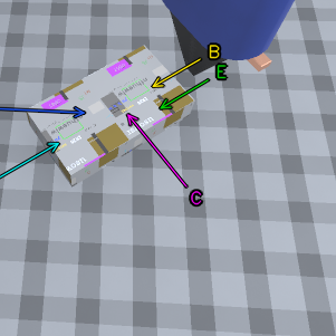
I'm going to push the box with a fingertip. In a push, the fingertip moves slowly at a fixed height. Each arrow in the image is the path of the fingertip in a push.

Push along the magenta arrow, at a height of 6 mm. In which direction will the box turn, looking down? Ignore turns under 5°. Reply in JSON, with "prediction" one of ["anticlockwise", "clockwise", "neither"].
{"prediction": "anticlockwise"}
